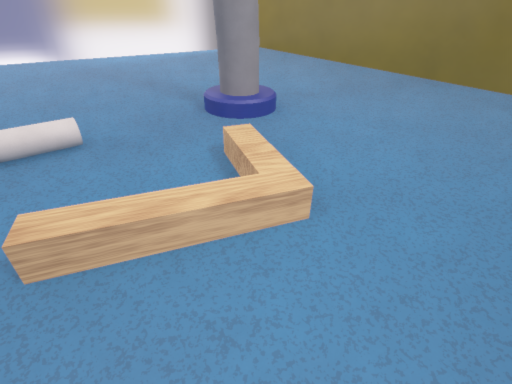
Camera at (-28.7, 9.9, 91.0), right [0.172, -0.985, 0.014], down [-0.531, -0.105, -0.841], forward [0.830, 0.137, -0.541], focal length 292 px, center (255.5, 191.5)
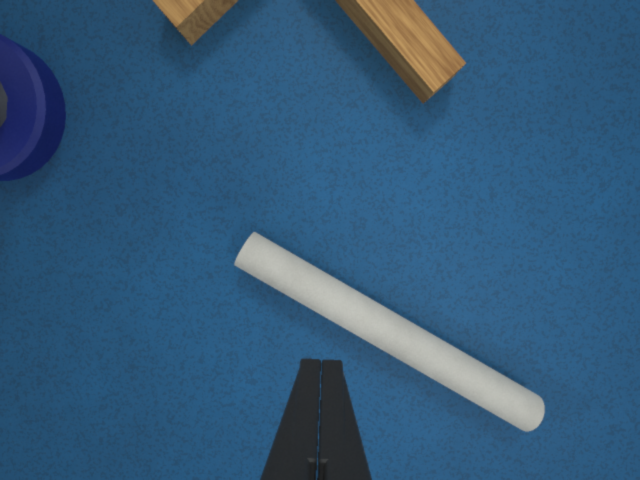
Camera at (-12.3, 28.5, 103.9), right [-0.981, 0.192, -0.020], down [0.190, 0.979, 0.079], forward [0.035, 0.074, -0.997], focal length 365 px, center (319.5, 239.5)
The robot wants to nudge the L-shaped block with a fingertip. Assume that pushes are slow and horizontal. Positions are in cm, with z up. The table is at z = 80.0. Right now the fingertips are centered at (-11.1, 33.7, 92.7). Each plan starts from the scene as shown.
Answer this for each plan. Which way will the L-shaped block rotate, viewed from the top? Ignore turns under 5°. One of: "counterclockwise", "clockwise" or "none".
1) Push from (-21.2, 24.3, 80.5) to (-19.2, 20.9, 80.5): none
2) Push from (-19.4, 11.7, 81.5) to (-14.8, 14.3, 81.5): none
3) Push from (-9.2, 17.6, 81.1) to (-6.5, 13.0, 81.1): clockwise
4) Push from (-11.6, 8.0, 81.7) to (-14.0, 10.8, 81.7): clockwise
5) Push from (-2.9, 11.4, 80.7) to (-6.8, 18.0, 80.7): counterclockwise
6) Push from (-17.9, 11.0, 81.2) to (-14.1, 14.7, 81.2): none
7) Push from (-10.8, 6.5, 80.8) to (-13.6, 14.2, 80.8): none
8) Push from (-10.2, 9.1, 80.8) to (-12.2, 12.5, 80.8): none
